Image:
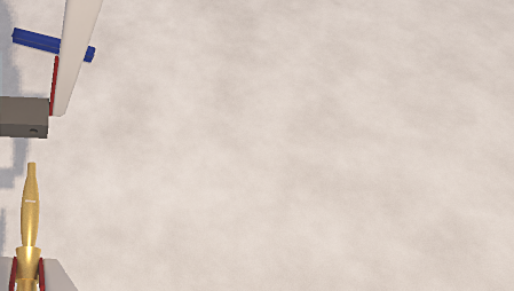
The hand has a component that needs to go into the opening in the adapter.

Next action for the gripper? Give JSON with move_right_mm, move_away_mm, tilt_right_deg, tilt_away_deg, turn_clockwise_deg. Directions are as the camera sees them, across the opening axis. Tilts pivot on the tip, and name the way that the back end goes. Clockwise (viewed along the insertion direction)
{"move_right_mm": 0.0, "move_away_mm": 0.0, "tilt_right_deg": 0, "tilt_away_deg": 0, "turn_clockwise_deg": 0}
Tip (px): (31, 163)
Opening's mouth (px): (33, 131)
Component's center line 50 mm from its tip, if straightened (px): (27, 274)
